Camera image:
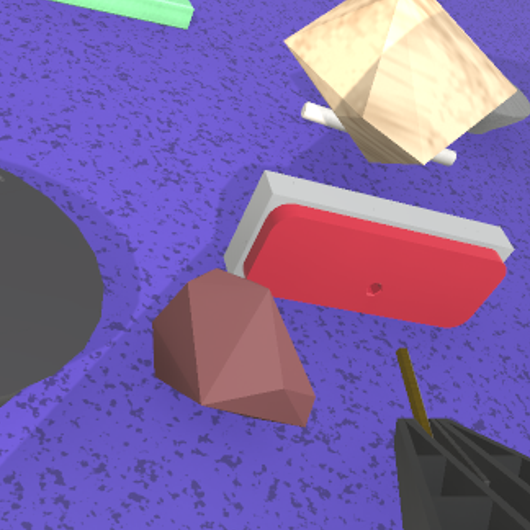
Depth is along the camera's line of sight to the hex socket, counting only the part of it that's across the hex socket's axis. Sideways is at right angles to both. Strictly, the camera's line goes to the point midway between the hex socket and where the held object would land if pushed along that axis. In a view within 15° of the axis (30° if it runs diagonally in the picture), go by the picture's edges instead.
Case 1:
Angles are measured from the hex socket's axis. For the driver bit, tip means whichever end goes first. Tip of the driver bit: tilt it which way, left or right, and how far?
5° to the left

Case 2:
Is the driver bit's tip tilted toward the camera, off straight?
No.
